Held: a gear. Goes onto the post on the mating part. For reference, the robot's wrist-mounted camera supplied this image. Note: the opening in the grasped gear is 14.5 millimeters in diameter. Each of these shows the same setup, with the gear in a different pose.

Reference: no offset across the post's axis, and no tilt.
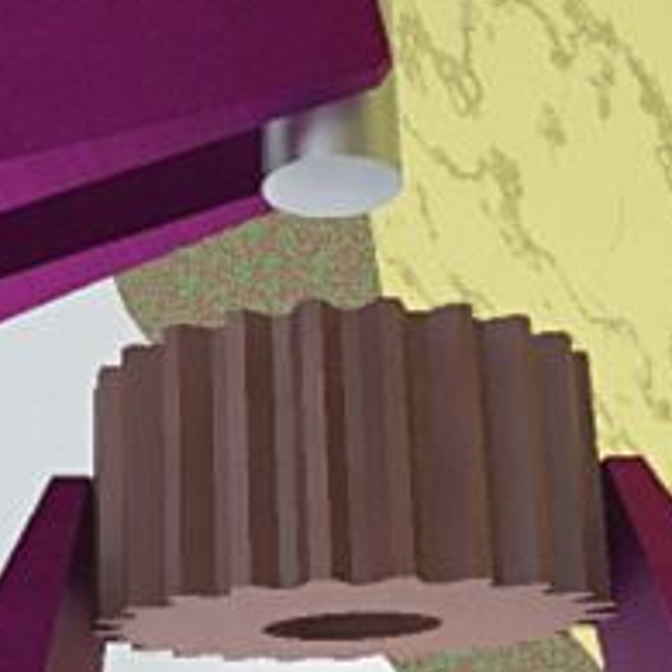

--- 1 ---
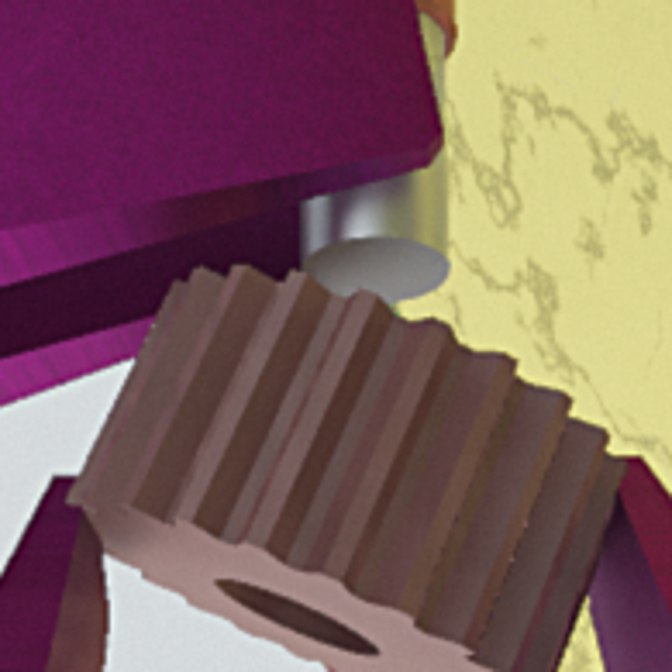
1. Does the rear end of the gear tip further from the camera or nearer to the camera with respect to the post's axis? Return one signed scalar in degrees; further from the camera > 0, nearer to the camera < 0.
2
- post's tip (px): x=375, y=271

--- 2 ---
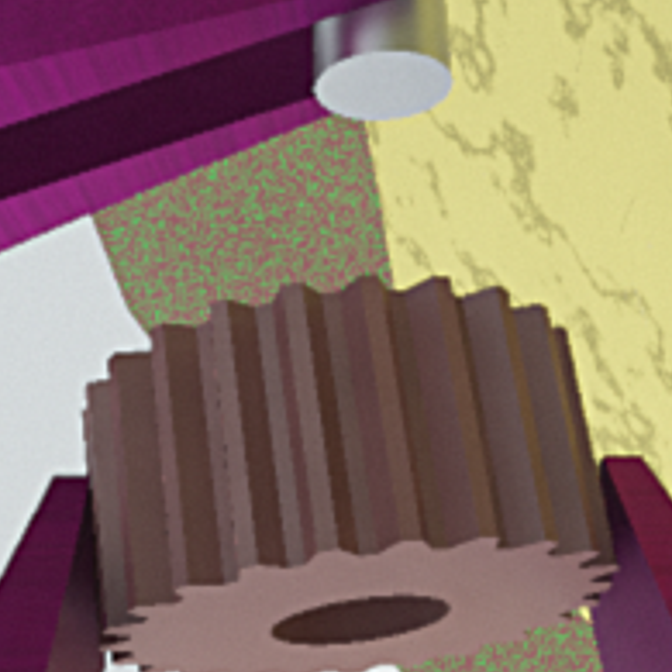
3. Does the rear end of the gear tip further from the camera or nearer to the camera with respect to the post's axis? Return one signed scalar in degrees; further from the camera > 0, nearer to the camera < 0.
-5
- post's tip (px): x=384, y=87

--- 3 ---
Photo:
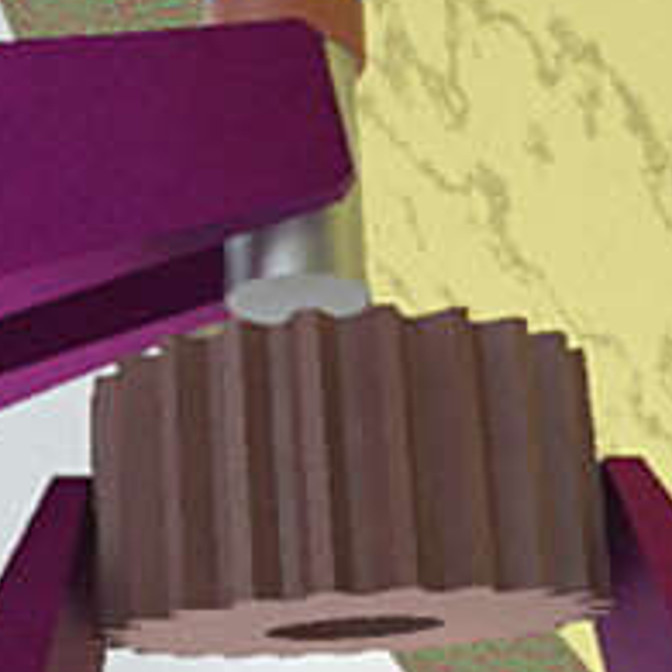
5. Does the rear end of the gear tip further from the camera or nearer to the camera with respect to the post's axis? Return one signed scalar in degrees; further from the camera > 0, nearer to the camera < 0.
1
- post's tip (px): x=297, y=300

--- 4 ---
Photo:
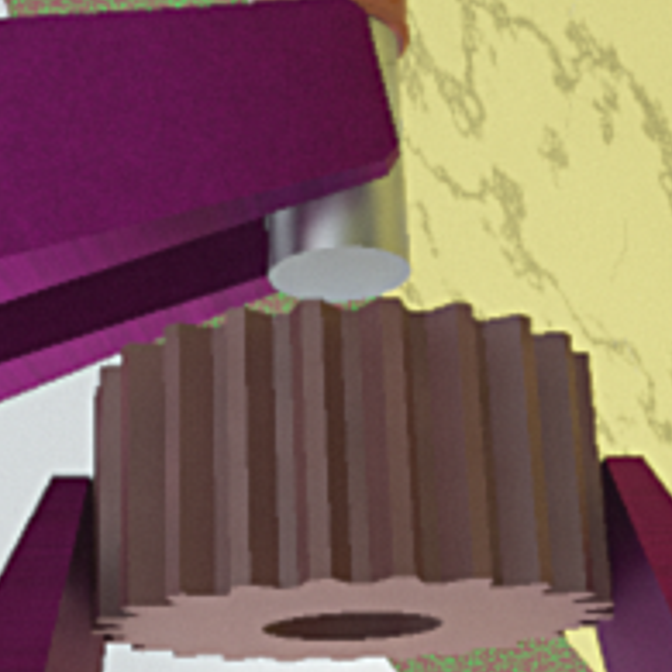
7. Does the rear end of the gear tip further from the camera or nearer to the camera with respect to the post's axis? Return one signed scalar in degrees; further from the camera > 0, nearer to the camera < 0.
0
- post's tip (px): x=340, y=275

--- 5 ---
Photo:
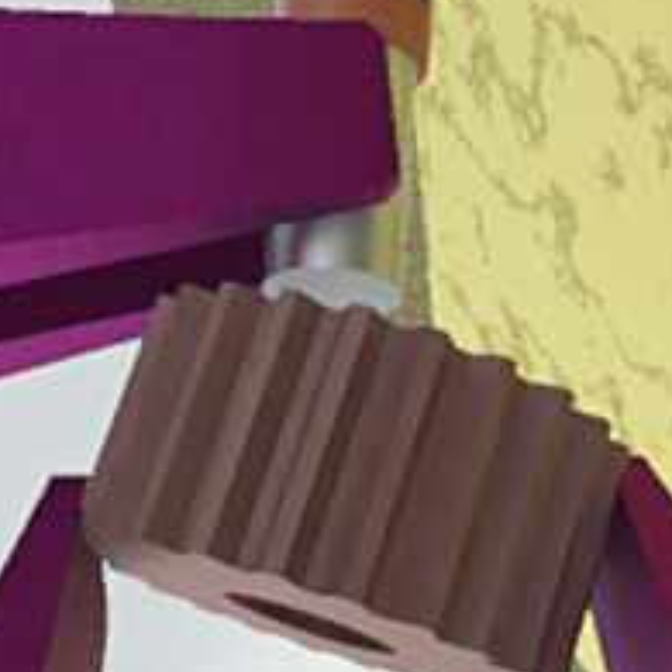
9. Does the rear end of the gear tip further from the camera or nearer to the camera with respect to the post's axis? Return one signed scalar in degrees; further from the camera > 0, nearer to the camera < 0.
1
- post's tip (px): x=332, y=293
